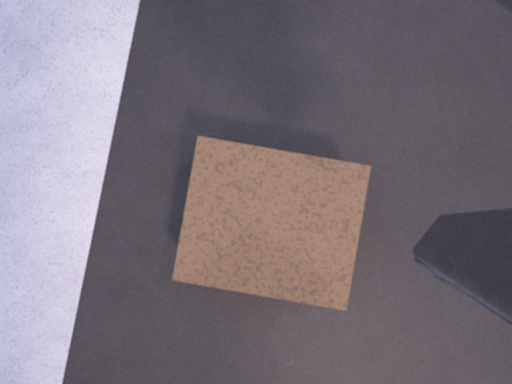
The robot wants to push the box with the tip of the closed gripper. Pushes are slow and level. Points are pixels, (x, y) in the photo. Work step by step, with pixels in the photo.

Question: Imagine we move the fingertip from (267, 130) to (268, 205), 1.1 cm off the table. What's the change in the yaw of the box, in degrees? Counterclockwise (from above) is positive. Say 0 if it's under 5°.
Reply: Center of mass: (270, 219)
Looking along the push, its line passes 0.1 cm right of the center of mass.
That leaves almost no lever to turn it.
Answer: 0
